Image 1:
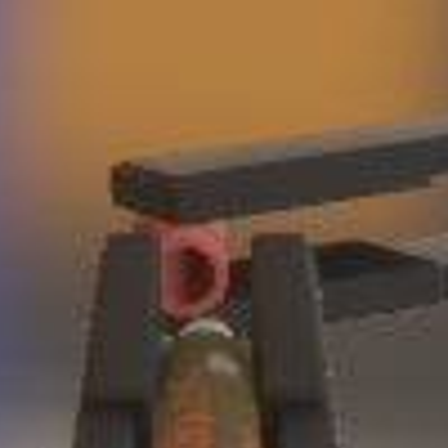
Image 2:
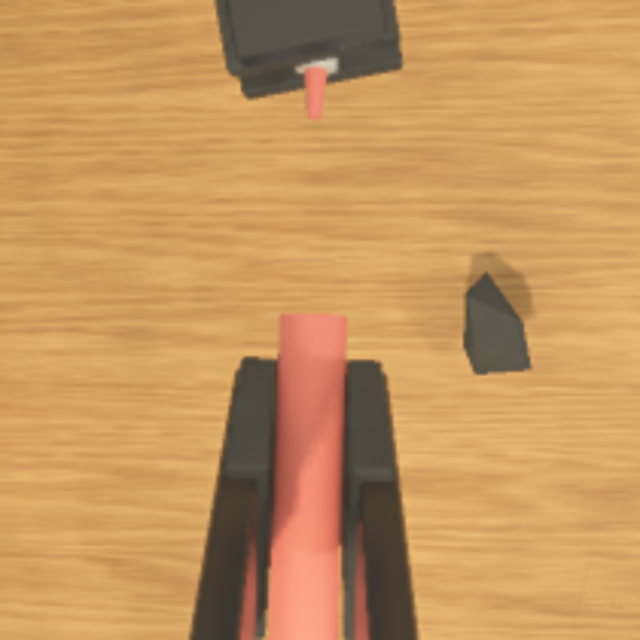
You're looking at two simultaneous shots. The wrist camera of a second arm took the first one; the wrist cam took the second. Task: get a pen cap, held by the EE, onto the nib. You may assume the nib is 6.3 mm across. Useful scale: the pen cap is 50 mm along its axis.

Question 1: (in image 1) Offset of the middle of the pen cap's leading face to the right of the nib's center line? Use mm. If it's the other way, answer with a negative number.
-2.3

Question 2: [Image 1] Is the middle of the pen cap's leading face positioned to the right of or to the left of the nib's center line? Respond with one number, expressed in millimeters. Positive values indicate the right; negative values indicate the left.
-2.3
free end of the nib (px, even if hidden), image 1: (205, 332)
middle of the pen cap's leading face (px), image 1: (185, 276)
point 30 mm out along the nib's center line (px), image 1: (205, 274)
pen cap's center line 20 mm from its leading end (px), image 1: (186, 246)
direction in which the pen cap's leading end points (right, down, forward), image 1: [0.00, 0.17, -0.99]
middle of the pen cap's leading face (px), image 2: (313, 315)
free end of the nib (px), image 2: (314, 118)
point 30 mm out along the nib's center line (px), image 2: (308, 335)
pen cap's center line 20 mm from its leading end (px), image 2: (308, 459)
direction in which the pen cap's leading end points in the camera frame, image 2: [0.03, -1.00, 0.04]
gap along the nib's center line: 27.1 mm
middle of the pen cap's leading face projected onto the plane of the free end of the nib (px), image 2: (318, 121)
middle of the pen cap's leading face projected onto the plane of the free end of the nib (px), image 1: (183, 329)
